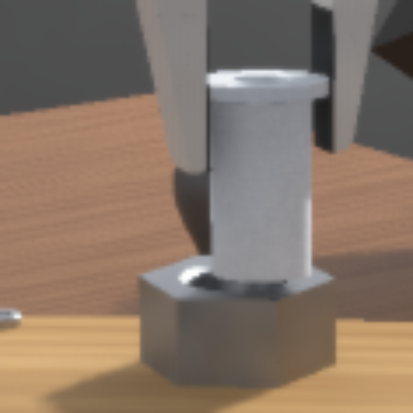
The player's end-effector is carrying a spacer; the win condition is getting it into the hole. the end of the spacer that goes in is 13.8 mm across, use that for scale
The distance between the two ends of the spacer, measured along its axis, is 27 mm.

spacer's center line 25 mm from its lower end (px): [260, 91]
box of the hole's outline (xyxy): [185, 264, 287, 290]
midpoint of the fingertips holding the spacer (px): [262, 158]
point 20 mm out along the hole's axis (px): [234, 136]

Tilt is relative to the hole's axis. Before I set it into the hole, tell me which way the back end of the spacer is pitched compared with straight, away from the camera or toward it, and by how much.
Away from the camera by 4°

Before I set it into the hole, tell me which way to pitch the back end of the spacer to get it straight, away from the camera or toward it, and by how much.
Toward the camera by 4°
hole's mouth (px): [236, 277]
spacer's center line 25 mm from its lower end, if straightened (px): [259, 93]
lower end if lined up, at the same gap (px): [236, 259]
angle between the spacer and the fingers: 6 degrees
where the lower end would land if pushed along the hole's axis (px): [261, 290]
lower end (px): [261, 272]

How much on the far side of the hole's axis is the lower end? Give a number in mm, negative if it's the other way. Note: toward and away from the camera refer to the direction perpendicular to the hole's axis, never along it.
-7.3

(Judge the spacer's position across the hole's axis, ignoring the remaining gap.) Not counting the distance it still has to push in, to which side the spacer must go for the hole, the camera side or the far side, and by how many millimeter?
To the far side, 7.3 mm.
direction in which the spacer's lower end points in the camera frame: [0.00, 0.98, 0.19]
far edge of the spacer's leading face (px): [261, 263]
